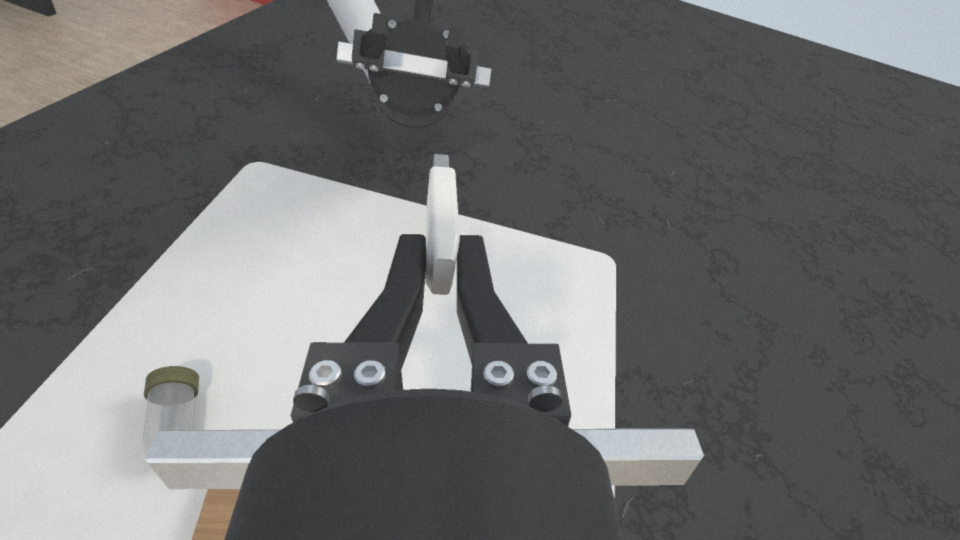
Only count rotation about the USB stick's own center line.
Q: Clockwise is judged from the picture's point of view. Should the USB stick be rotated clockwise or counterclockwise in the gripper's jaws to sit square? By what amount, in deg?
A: 5.9° counterclockwise
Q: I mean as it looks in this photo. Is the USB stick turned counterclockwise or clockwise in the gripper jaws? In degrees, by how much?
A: 5.9° clockwise
